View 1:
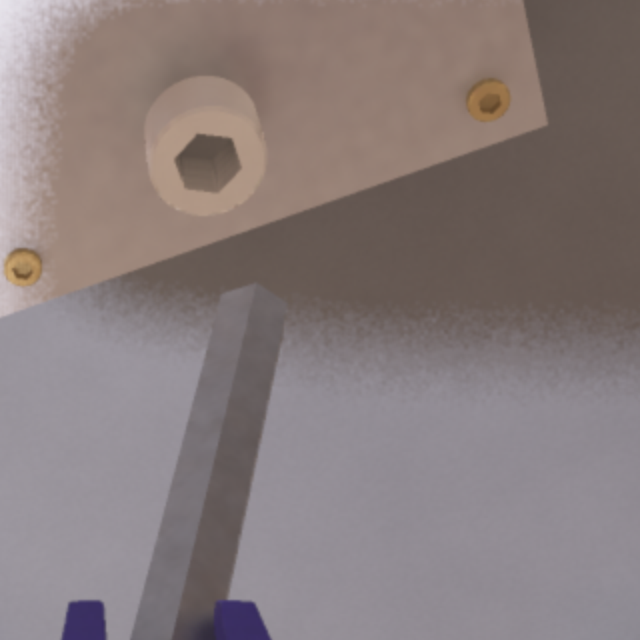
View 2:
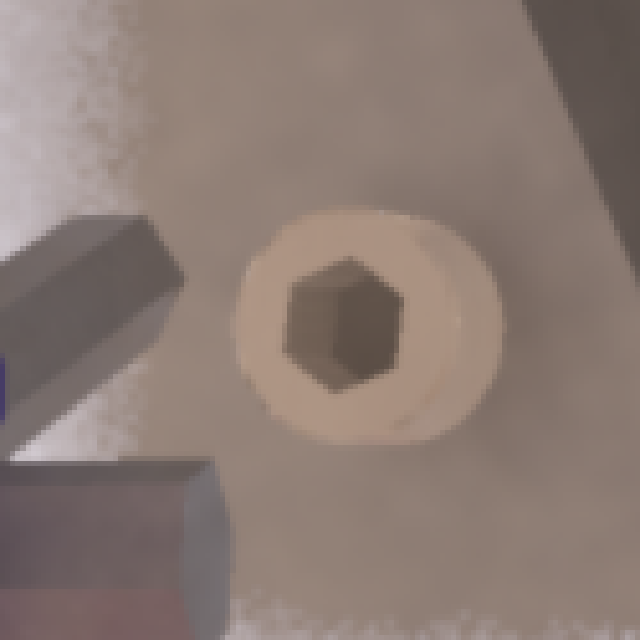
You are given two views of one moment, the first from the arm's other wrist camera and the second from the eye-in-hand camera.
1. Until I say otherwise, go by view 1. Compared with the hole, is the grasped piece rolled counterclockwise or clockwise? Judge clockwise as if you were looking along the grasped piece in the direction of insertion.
Clockwise
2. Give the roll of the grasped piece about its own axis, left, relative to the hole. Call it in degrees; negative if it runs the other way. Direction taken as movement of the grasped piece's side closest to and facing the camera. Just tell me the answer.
-22.5
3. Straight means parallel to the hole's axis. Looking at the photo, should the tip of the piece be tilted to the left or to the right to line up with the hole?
To the left.
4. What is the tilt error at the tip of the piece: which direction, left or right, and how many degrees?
Right, 14.8°
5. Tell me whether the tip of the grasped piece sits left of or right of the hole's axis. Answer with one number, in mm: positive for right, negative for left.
+1.2
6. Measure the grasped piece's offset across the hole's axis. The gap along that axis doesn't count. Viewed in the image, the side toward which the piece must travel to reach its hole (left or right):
Left
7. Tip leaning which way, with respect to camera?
Toward the camera.
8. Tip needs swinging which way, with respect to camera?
Away from the camera.
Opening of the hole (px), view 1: (208, 163)
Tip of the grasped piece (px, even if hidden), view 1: (253, 311)
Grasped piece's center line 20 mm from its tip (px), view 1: (218, 456)
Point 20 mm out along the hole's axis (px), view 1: (227, 256)
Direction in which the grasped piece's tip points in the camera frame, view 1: [0.25, -0.67, 0.69]
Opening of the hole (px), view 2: (342, 325)
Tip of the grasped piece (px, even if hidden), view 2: (116, 278)
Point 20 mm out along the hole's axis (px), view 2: (205, 312)
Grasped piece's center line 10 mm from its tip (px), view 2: (51, 324)
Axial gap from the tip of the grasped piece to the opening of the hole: 30.5 mm
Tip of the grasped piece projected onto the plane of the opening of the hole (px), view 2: (338, 303)
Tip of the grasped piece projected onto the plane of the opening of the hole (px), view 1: (219, 161)
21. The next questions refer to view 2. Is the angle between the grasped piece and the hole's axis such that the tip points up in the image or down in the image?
Up
